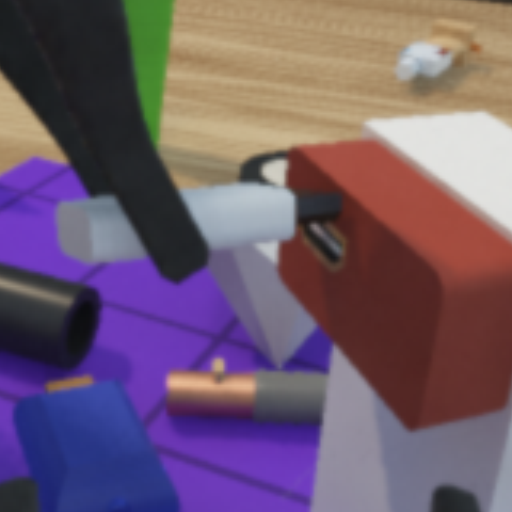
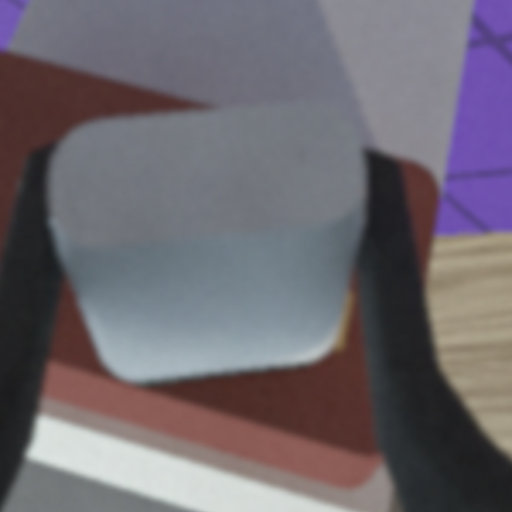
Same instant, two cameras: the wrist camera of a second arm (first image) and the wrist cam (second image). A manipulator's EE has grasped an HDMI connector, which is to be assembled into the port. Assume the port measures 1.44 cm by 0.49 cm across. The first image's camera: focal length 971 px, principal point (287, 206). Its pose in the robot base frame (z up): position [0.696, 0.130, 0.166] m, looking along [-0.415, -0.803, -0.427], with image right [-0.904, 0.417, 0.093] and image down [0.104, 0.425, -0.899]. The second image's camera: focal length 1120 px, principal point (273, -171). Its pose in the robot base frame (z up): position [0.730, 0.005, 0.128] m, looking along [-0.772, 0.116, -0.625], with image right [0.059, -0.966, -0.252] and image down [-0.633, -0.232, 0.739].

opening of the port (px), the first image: (320, 236)
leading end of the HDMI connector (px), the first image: (320, 204)
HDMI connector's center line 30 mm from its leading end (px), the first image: (137, 225)
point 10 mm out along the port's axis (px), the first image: (263, 244)
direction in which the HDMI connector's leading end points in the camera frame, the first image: [0.88, -0.10, 0.46]
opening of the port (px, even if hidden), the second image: (258, 282)
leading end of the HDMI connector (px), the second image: (221, 349)
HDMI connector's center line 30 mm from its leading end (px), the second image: (212, 226)
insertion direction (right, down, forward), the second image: [-0.06, 0.63, 0.77]
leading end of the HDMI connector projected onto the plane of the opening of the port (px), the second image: (221, 353)
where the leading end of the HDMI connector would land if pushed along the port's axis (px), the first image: (328, 203)

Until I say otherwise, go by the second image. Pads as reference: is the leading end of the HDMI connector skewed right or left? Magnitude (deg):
right, 2°

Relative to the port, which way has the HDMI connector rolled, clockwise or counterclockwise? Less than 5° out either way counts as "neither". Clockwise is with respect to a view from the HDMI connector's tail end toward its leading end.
counterclockwise

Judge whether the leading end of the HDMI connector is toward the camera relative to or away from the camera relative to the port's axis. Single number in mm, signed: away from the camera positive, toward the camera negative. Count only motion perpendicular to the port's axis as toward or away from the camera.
-6.3

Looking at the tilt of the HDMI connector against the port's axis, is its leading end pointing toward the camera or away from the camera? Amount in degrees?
away, 1°
